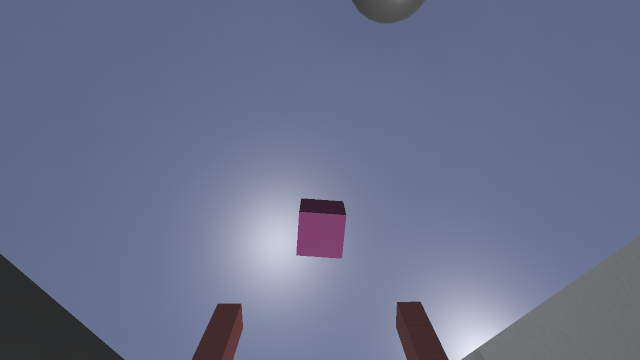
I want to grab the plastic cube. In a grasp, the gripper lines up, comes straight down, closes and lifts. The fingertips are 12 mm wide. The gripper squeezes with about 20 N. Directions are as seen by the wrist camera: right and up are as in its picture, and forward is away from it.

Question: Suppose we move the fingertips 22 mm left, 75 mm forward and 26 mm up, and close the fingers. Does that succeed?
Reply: No

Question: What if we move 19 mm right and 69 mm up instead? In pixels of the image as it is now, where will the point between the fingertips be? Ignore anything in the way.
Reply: (362, 150)

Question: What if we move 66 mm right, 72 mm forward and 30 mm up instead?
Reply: (425, 223)
